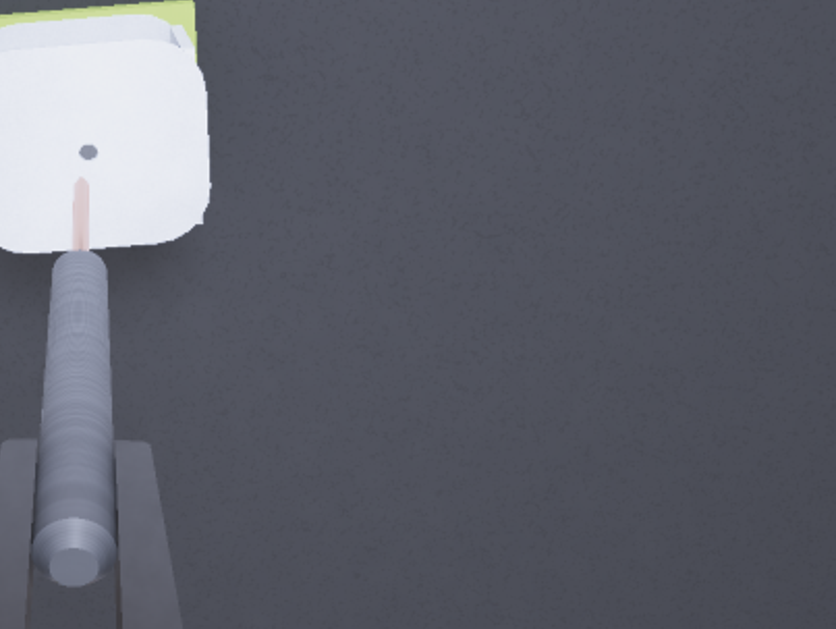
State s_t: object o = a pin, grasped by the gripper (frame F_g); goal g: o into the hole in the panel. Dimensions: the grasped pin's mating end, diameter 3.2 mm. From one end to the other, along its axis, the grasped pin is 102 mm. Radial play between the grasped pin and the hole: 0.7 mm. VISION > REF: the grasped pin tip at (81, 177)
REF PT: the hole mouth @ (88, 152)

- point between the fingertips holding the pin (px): (75, 465)
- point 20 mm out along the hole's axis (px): (90, 184)
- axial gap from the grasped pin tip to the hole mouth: 2.53 cm
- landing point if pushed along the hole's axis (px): (79, 137)
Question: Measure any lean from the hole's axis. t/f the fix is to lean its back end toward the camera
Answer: true
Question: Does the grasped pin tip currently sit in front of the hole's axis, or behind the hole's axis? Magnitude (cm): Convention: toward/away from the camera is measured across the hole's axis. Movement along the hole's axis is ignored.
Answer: in front, 0.39 cm
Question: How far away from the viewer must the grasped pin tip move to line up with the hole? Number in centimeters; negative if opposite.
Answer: 0.39
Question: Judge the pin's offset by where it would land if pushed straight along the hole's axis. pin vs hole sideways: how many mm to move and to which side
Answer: 1.8 mm, right
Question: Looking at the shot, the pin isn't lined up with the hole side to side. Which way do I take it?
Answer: Right
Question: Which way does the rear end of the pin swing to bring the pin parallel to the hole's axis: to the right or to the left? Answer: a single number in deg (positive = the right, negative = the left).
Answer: 1.5
